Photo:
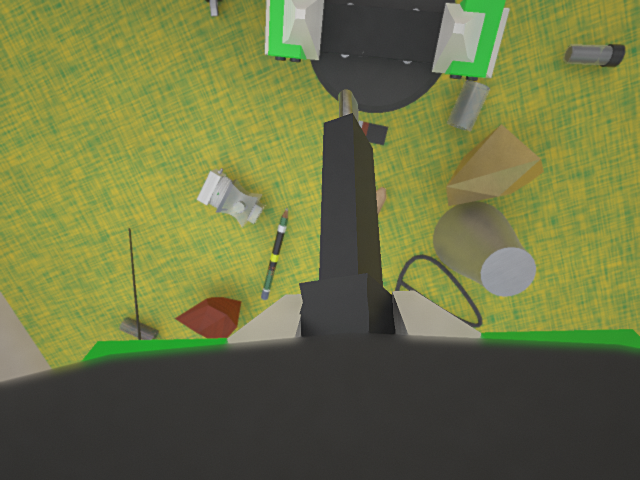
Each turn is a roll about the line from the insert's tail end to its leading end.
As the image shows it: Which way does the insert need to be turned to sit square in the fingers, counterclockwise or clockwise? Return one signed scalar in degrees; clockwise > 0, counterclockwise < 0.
21.8

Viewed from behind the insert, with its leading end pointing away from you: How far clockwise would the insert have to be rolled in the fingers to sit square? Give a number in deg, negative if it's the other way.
21.8
